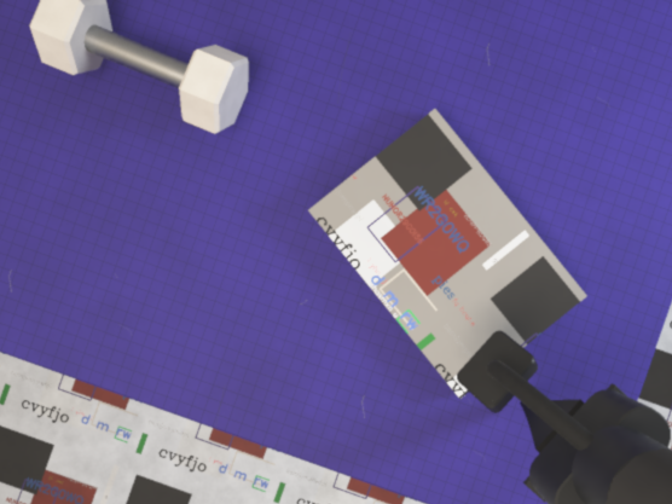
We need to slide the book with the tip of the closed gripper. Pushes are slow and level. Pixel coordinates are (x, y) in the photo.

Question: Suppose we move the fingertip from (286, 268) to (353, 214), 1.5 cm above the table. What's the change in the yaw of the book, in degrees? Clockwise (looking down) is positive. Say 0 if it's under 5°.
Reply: 12
